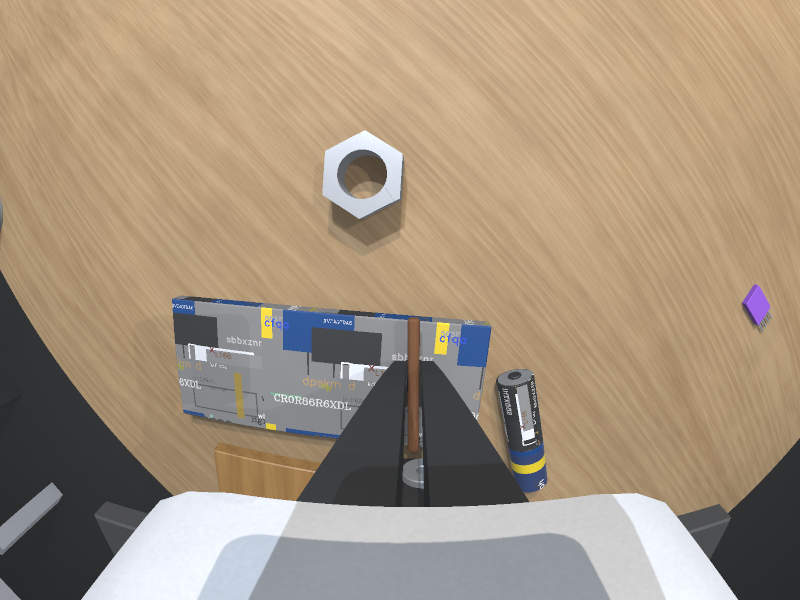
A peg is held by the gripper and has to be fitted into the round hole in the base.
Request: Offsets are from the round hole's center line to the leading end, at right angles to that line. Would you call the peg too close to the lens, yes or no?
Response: No

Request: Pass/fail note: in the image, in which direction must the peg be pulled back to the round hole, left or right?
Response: Right
